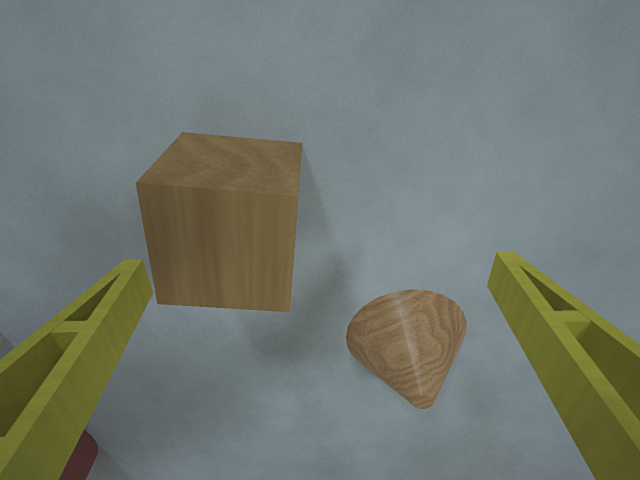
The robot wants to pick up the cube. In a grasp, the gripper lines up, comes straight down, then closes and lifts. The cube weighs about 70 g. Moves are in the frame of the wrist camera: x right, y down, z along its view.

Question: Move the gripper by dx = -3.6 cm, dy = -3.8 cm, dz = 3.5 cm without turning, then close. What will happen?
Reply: It's held firmly, and lifts cleanly.

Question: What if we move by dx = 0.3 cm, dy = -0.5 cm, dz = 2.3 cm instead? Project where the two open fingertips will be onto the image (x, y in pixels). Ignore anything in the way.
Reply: (188, 254) and (470, 248)

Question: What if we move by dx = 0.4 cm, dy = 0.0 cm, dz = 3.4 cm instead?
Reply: (199, 267) and (460, 262)
